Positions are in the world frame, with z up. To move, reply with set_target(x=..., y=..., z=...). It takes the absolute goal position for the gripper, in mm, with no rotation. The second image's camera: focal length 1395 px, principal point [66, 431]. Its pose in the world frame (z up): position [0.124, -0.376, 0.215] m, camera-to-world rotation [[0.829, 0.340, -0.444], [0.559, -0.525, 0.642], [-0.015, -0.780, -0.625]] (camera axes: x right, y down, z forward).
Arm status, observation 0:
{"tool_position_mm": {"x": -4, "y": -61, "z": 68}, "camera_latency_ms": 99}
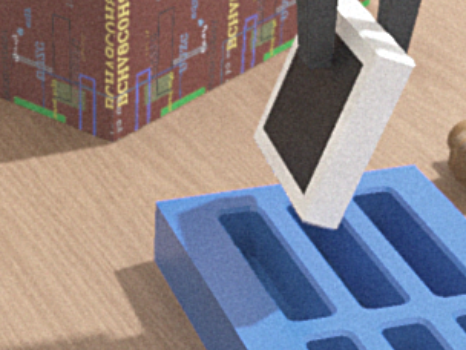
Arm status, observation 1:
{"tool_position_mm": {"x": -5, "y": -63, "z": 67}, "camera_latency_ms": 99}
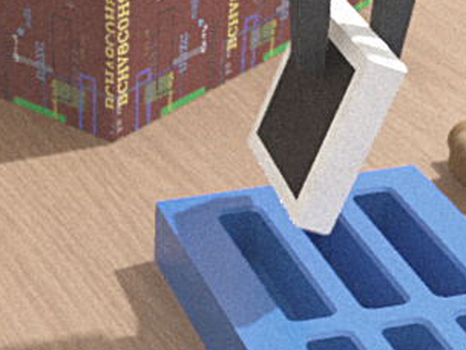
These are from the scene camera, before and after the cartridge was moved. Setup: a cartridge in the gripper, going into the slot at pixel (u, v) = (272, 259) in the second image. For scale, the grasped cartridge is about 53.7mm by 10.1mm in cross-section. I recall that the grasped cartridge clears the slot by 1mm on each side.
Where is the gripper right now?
{"x": -5, "y": -63, "z": 67}
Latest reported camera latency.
99 ms
